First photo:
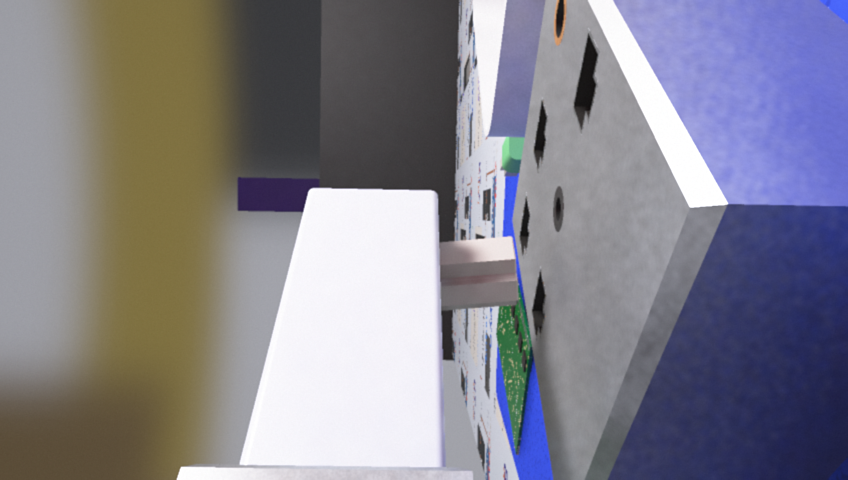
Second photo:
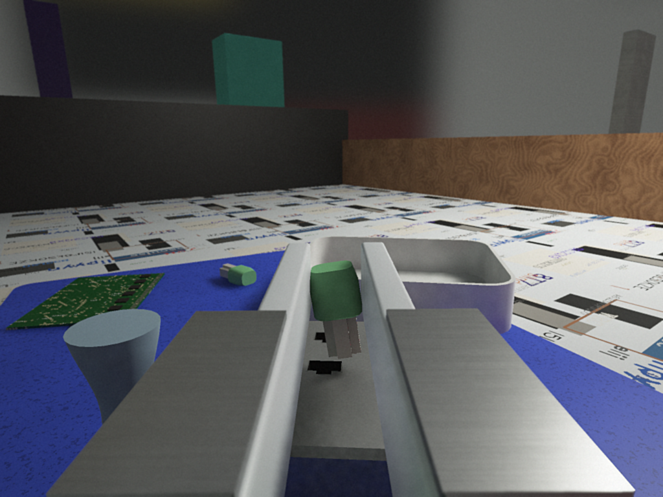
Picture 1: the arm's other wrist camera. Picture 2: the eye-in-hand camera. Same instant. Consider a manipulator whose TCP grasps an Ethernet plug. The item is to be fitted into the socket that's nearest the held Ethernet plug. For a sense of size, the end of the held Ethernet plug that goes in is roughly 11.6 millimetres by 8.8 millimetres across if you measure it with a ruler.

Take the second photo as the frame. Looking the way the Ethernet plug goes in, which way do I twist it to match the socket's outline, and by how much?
Clockwise, 4°

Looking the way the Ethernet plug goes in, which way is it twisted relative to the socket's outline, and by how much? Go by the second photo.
Counterclockwise, 4°

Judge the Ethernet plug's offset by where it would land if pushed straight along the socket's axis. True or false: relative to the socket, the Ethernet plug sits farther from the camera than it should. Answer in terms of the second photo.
True

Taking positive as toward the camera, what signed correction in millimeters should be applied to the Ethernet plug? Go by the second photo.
+1.2 mm

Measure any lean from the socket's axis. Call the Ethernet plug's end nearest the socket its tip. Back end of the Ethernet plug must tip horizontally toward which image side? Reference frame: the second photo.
Right

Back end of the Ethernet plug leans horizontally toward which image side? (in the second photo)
Left

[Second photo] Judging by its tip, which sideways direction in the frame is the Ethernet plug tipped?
Right

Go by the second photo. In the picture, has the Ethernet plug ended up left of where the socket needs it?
No
